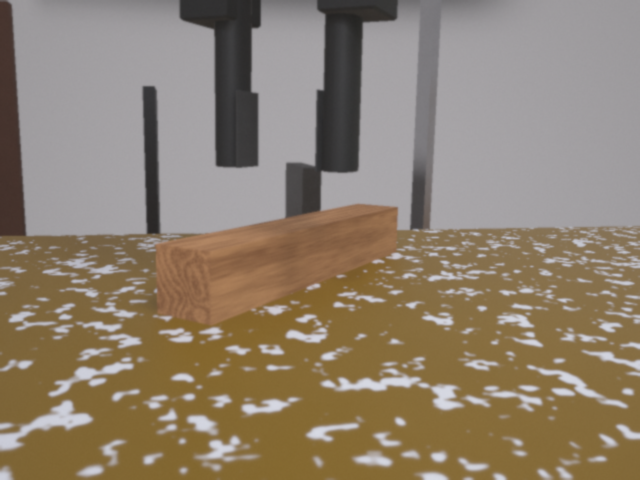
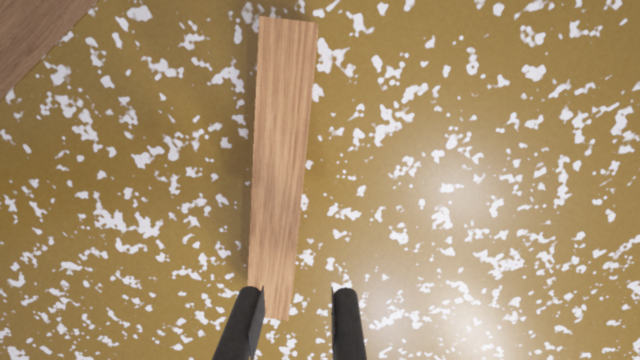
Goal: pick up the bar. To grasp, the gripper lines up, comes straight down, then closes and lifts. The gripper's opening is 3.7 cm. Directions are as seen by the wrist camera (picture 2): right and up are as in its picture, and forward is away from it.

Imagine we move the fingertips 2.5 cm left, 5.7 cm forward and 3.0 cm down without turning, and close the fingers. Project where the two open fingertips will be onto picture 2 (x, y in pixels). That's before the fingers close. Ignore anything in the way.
(245, 309) and (294, 310)

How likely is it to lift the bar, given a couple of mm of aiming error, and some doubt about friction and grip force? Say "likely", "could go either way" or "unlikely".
likely

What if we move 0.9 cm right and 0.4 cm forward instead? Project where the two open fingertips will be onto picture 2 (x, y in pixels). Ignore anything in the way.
(281, 296) and (347, 297)

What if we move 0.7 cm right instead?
(277, 299) and (343, 300)

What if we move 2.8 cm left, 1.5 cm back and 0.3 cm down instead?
(204, 317) and (277, 318)

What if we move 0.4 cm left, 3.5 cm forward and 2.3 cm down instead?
(268, 313) and (324, 314)

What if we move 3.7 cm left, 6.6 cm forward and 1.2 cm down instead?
(232, 281) and (280, 282)

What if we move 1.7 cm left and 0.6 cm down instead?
(234, 309) and (300, 310)

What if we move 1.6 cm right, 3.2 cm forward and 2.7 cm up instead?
(297, 239) and (353, 240)
